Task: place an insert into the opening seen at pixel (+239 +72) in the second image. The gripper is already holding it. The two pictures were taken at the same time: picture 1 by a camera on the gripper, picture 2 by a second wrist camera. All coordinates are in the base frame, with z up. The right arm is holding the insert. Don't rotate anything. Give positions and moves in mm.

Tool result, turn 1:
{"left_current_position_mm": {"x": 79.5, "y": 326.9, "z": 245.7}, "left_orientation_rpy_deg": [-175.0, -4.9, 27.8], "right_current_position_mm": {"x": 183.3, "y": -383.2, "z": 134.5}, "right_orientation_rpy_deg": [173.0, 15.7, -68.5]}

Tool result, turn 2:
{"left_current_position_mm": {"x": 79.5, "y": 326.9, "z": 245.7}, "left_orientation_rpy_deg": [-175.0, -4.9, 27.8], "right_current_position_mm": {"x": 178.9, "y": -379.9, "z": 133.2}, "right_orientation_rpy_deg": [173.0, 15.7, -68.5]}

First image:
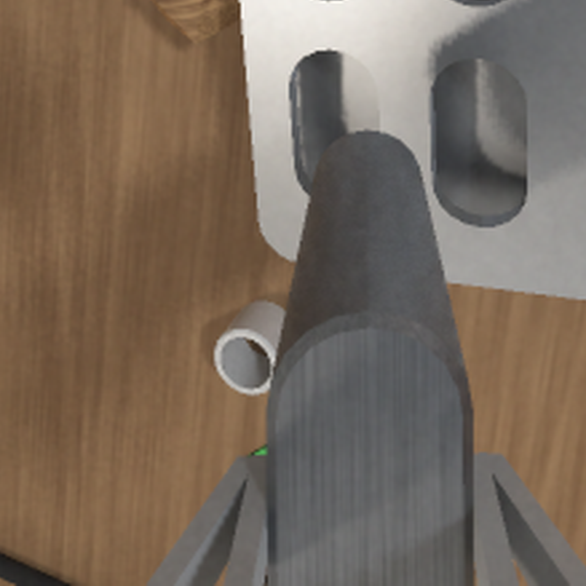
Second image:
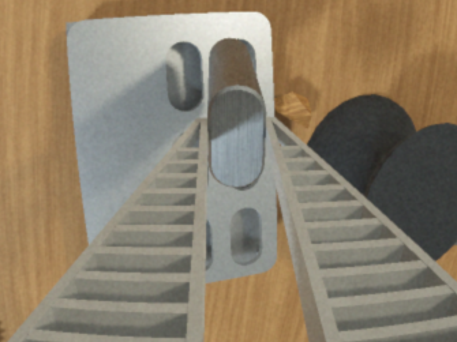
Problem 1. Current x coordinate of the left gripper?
79.5 mm
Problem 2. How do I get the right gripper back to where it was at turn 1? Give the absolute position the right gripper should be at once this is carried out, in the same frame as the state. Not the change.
{"x": 183.3, "y": -383.2, "z": 134.5}
